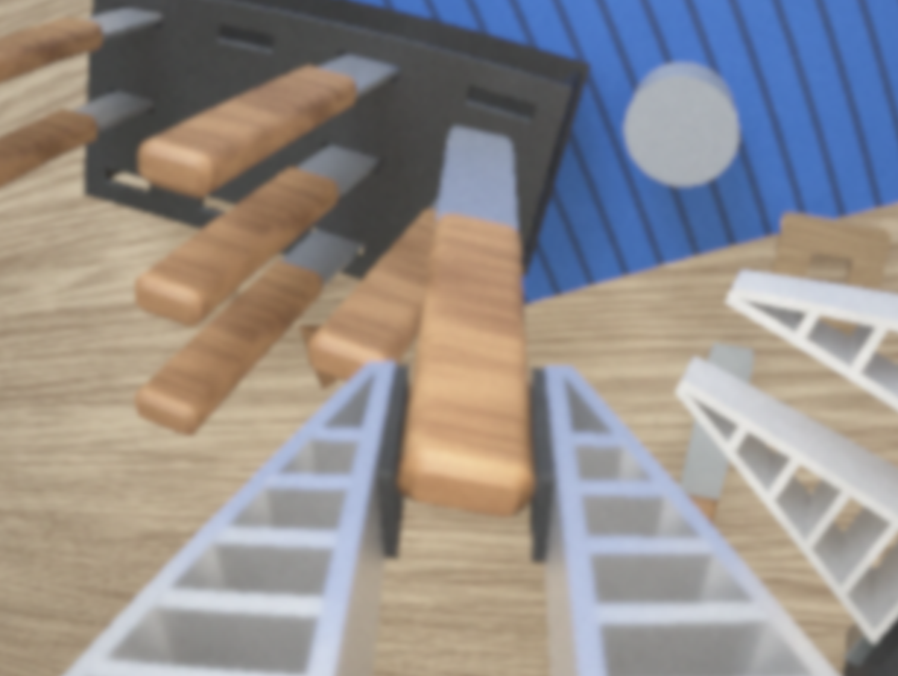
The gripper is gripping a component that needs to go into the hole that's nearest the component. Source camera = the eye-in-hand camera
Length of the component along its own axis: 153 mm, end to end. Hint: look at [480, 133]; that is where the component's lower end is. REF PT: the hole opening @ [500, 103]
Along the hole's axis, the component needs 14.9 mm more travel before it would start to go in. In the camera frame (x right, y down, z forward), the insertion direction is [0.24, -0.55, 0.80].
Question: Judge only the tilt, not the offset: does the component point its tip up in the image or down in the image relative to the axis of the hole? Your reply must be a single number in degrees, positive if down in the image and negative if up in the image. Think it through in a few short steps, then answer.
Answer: Tip at [480, 133]
50 mm back along its center line: [478, 197]
If it were straight, that would be at [428, 185]
The difference has a component of 10.1 px down in the image
At about 4.04 px/mm, that's 10.1 / 4.04 = 2.5 mm
Its rear end leans asin(2.5 / 50) = 3° that way, so its tip points up in the image
So: -3
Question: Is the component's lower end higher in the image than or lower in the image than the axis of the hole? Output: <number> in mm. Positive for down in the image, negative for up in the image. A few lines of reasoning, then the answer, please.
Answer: Tip at [480, 133], hole at [500, 103]
Gap along the axis ≈ 14.9 mm
Pushed straight in, it lands at [492, 121]
Its miss has a component of 18.4 px down in the image
Scale that way ≈ 3.19 px/mm
Offset = 18.4 / 3.19 = 5.8 mm
So: 5.8
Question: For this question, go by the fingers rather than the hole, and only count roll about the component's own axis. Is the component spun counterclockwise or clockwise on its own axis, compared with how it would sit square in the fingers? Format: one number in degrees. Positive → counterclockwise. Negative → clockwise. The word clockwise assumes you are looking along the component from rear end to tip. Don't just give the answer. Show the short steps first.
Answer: Across its tip, its midline runs from [454, 127] to [507, 139]
Square in the fingers, that would run from [453, 133] to [508, 134]
So it's rolled about 12° clockwise
So: -12
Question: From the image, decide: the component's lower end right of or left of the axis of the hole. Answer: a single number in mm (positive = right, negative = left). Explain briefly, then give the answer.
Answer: Tip at [480, 133], hole at [500, 103]
Gap along the axis ≈ 14.9 mm
Pushed straight in, it lands at [492, 121]
Its miss has a component of 7.8 px left
Scale that way ≈ 3.27 px/mm
Offset = 7.8 / 3.27 = 2.4 mm
So: -2.4
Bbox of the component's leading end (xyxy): [453, 126, 507, 141]
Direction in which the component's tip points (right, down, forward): [0.01, -0.61, 0.80]
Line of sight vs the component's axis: 17 degrees
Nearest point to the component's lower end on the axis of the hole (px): [489, 114]
